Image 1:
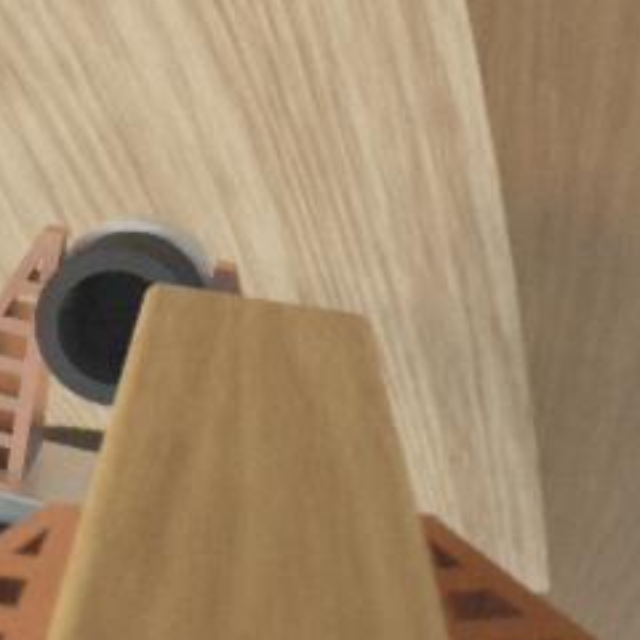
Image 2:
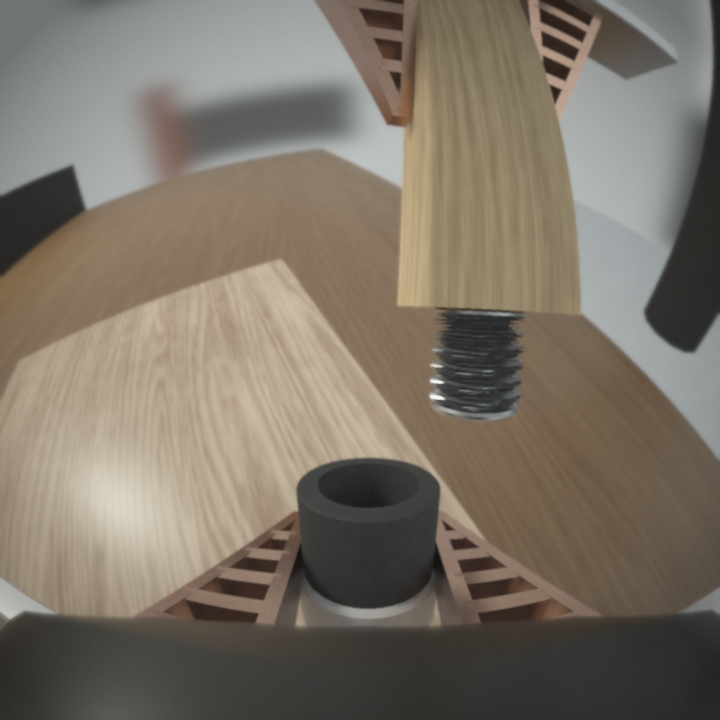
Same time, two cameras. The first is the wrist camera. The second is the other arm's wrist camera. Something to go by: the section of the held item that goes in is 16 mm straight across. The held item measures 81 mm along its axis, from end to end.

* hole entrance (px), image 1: [115, 328]
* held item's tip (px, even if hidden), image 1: [244, 355]
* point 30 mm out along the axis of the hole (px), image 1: [75, 390]
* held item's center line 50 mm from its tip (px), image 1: [236, 559]
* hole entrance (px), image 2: [368, 482]
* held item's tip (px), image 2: [474, 407]
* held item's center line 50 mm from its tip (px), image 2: [473, 125]
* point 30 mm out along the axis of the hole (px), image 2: [367, 297]
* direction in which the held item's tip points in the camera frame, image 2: [-0.01, 0.98, 0.18]
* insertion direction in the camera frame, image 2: [0.01, 0.99, 0.12]
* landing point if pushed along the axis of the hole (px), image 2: [469, 471]
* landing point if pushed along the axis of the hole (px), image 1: [245, 334]
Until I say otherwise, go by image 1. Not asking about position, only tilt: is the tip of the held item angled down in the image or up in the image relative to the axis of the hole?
up
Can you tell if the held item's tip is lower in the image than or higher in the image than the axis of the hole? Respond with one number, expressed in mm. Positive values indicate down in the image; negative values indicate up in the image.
0.5
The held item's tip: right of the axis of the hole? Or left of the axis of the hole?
right
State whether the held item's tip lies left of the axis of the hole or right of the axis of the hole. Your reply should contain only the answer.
right
